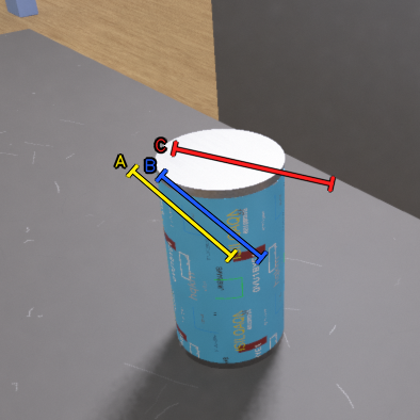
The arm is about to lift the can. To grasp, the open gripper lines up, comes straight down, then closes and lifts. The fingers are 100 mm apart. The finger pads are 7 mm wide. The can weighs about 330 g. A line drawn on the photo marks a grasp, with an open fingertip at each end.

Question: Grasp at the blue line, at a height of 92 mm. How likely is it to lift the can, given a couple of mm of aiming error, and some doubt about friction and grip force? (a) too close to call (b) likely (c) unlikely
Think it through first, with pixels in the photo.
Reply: Open fingertips: (161, 175) and (261, 257)
Way in: clear.
The fingers overlap it by 30 mm from their tips.
Width at the pads: 63 mm
Once gripped, the pads press on it about 10° from head-on.
Weight: about 330 g
Center of mass: (226, 252), 11 mm horizontally from the middle of where it's gripped
The pads can hold that.
Answer: b
